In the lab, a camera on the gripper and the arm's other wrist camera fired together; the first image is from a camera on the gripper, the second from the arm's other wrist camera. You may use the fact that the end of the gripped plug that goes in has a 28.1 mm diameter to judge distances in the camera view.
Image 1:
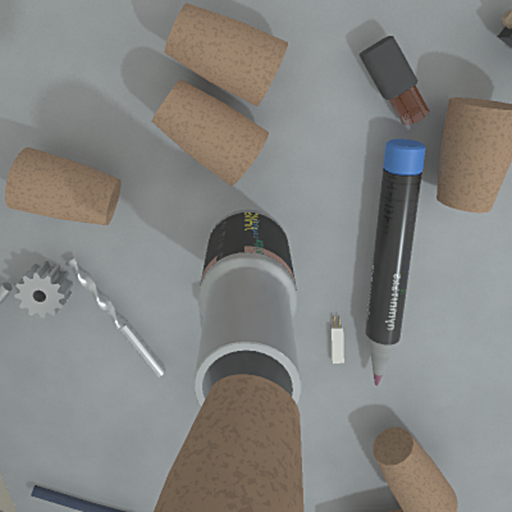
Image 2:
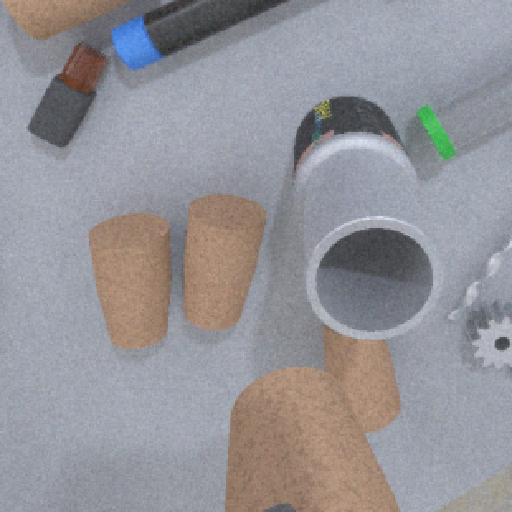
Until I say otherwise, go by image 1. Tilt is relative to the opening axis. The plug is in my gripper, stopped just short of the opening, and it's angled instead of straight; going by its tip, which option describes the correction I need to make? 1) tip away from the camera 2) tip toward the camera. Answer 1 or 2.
1

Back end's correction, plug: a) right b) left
a

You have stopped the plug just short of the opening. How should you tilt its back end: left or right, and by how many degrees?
Right, 10°

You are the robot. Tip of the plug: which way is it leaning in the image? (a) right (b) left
a

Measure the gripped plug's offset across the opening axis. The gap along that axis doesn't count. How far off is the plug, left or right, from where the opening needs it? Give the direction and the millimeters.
1.4 mm right

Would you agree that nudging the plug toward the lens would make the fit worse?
Yes
